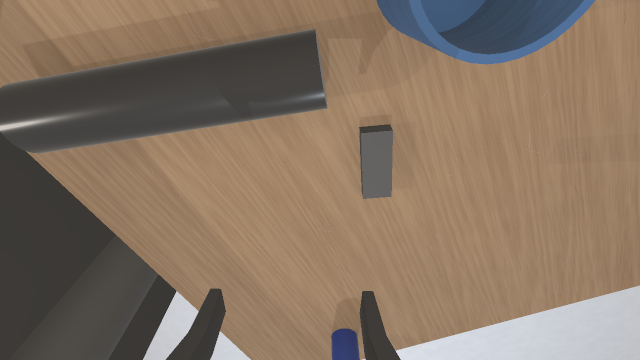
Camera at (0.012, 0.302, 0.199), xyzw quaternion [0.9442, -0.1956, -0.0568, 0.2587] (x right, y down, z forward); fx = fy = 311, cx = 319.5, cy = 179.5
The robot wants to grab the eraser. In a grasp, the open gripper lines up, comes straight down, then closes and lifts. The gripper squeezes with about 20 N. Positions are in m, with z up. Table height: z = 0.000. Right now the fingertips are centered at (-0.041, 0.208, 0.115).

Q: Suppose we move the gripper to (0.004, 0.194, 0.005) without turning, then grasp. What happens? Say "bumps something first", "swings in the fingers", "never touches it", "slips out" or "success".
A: success
